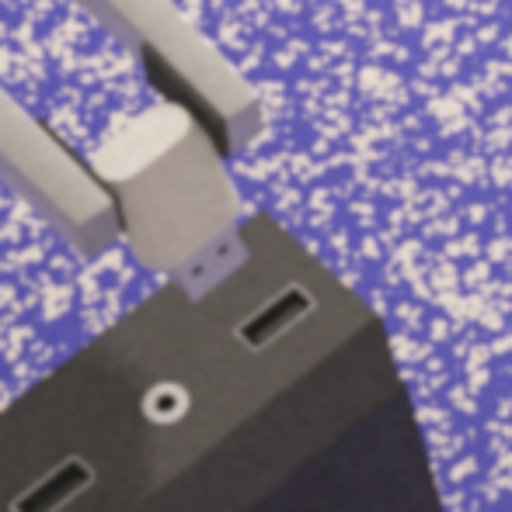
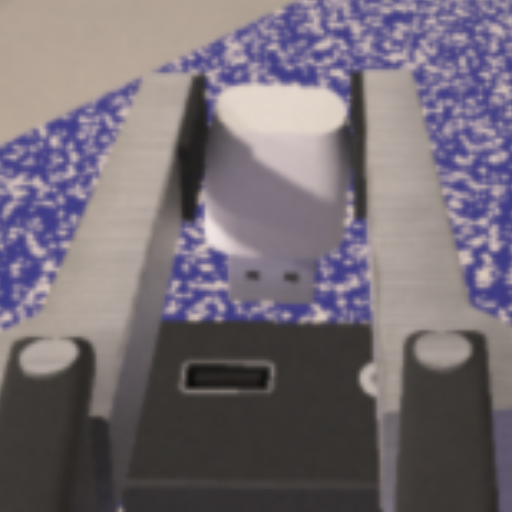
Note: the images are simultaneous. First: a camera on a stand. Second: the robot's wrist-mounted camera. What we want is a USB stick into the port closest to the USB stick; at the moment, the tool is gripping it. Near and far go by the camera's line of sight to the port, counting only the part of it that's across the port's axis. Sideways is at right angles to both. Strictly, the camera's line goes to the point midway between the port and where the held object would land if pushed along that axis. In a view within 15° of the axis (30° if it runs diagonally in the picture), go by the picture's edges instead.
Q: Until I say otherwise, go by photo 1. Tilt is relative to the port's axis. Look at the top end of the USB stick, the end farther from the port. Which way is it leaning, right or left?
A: Left

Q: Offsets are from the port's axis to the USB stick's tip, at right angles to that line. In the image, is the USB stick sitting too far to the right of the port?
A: No

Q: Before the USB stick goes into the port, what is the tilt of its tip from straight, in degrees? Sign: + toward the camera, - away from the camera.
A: +6.7°
